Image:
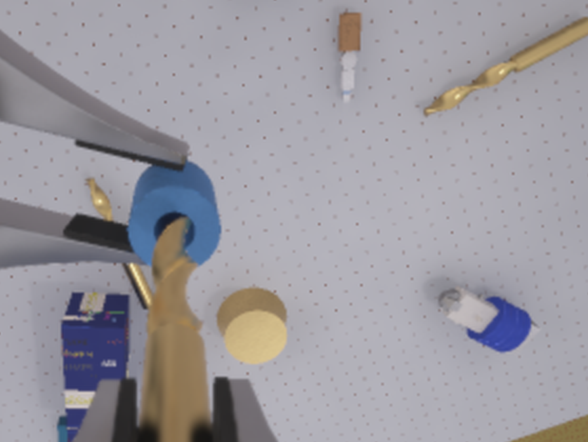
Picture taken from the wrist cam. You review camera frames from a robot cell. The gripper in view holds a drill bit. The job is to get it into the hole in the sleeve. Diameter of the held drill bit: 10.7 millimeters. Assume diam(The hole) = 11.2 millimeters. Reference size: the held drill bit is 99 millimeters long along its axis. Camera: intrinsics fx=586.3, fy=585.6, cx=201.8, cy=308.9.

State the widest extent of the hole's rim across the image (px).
42 px
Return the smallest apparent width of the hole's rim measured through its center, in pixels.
39 px
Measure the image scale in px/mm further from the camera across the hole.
3.5
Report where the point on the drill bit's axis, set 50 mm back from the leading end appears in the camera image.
(174, 333)
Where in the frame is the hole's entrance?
(174, 231)
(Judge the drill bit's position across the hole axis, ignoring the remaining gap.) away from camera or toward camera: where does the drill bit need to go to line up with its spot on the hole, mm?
away from camera, 2 mm
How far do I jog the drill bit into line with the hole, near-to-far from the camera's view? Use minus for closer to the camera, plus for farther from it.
+2 mm
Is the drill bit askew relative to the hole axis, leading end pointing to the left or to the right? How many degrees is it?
0°
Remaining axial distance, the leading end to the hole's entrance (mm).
5 mm
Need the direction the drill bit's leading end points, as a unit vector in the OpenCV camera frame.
[-0.04, -0.49, 0.87]
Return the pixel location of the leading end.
(174, 232)
